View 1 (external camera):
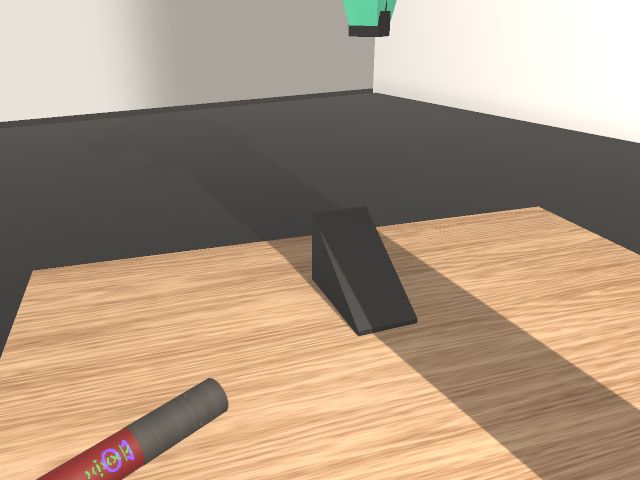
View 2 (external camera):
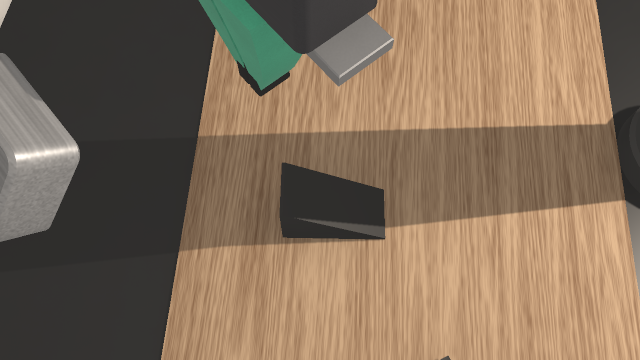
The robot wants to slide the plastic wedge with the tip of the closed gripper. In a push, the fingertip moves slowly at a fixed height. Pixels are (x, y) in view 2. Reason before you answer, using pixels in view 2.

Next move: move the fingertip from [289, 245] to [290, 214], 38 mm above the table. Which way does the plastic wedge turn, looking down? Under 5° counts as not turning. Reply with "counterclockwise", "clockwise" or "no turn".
Center of mass: [319, 205]
Looking along the push, its line passes 18 mm left of the center of mass.
Pushing on the left turns it clockwise.
Answer: clockwise
